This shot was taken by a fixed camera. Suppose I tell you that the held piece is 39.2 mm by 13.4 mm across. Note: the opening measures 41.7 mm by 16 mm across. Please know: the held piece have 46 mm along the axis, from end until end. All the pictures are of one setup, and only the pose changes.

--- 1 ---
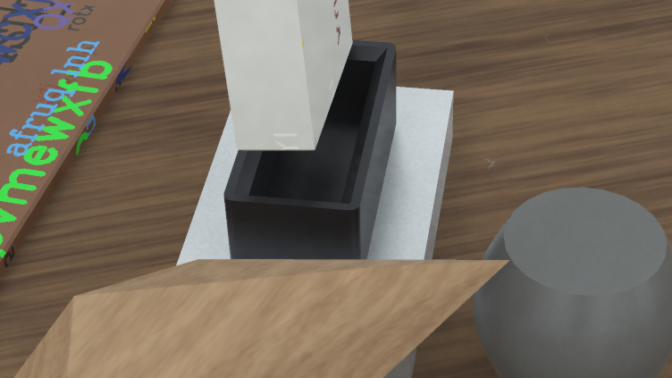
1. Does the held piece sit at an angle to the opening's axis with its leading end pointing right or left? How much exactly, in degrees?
3 deg right
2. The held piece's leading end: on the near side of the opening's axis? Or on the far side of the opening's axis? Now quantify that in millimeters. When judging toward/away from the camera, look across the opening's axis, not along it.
1.7 mm to the far side
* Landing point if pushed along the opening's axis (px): [299, 111]

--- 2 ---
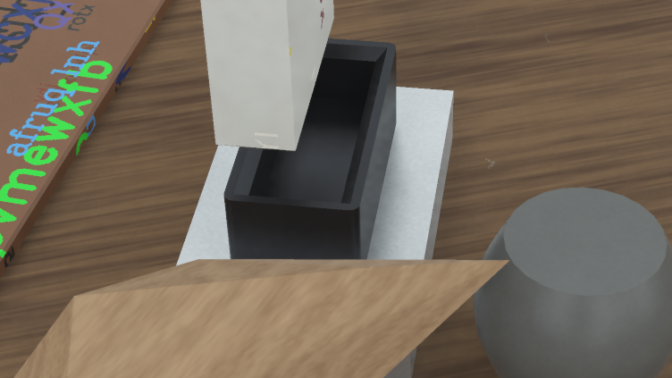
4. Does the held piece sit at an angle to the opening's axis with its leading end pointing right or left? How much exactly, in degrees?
0 deg
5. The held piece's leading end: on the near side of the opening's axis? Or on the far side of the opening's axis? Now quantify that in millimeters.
0.8 mm to the near side
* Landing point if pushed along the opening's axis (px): [280, 121]

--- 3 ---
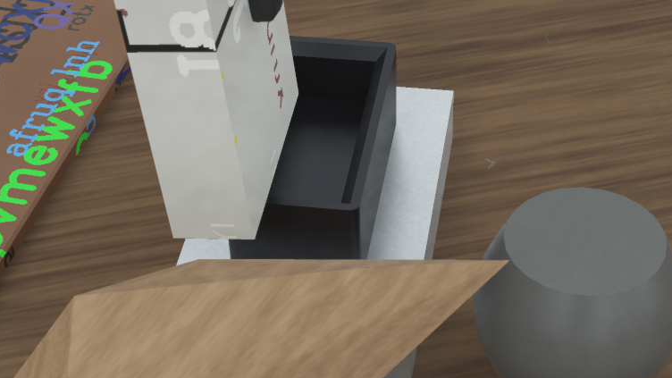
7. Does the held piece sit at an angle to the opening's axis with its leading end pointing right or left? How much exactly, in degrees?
5 deg right
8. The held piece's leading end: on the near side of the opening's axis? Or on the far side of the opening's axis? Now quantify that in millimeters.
16.5 mm to the near side
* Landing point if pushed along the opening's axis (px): [241, 180]

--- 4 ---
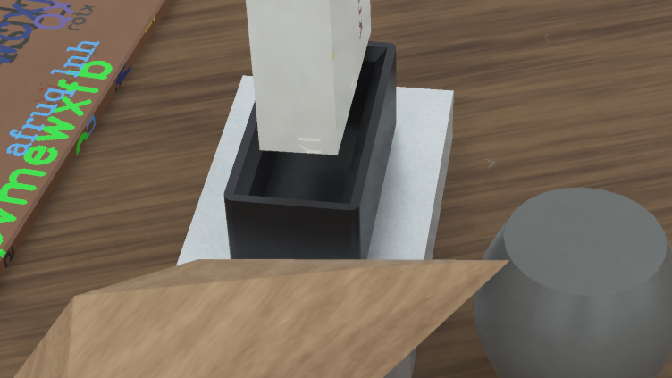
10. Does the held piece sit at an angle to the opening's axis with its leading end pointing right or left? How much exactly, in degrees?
1 deg right
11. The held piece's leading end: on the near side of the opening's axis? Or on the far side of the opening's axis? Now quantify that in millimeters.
3.8 mm to the far side
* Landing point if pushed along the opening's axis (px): [319, 103]

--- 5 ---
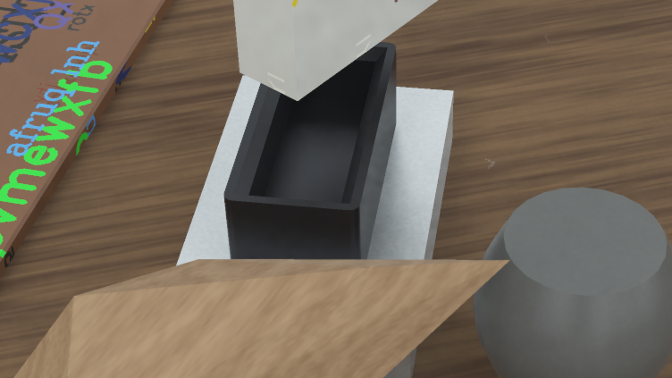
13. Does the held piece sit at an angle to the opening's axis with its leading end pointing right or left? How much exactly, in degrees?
0 deg
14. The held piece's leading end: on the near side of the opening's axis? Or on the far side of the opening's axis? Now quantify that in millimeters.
9.7 mm to the far side
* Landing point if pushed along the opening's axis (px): [343, 83]

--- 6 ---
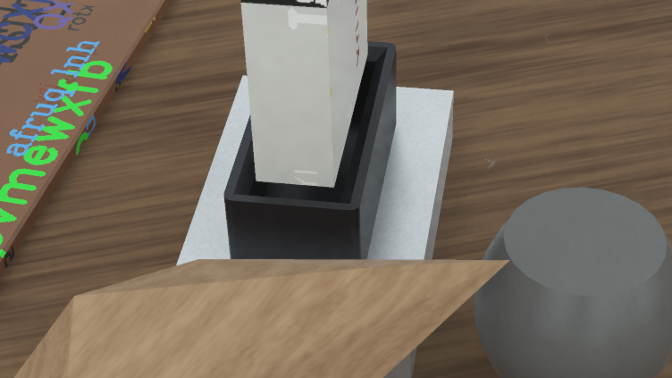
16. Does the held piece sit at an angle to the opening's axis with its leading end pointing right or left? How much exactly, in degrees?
0 deg
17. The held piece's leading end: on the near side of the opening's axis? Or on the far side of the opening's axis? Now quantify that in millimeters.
0.0 mm
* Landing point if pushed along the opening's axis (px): [314, 116]
